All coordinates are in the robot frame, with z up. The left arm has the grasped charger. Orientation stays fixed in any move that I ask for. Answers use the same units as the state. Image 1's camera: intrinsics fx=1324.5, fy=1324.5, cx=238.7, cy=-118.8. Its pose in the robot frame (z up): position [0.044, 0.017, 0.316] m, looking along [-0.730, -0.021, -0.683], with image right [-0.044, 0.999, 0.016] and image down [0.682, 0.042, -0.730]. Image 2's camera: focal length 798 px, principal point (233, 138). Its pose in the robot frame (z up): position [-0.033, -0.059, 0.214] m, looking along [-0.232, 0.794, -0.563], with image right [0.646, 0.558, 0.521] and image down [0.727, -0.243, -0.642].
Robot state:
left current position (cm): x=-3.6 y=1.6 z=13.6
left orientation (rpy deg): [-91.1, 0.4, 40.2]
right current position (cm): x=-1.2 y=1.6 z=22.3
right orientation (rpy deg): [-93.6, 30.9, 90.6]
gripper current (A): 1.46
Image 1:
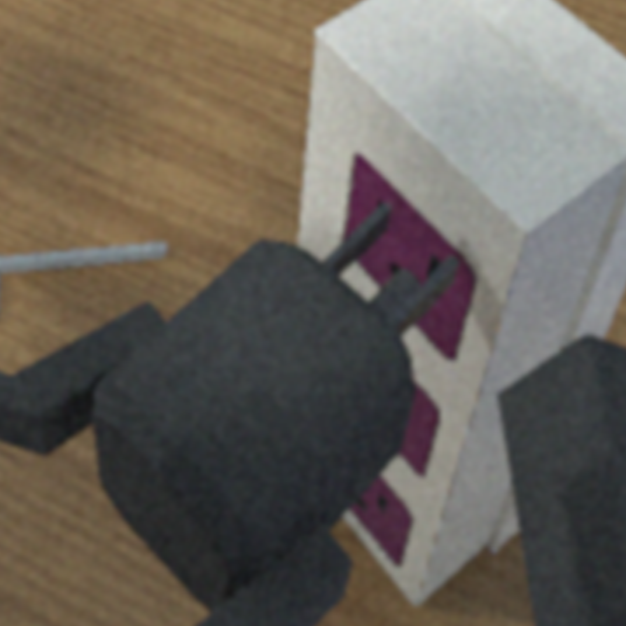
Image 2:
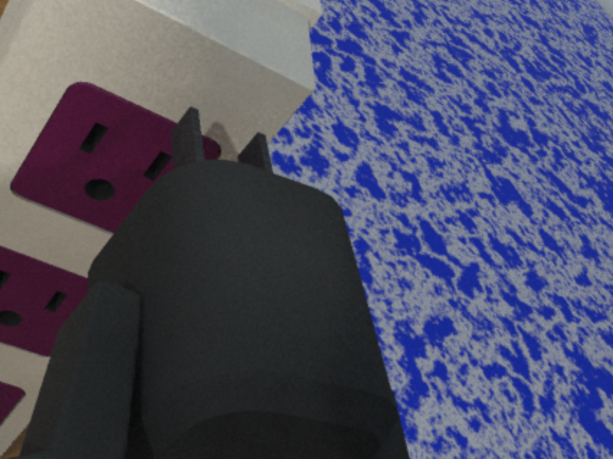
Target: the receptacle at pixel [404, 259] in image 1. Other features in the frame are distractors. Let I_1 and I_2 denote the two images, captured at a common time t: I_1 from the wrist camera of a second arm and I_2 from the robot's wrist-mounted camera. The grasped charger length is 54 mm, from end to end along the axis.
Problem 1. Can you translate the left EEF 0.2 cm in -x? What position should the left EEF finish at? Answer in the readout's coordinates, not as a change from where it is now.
x=-3.8 y=1.6 z=13.6
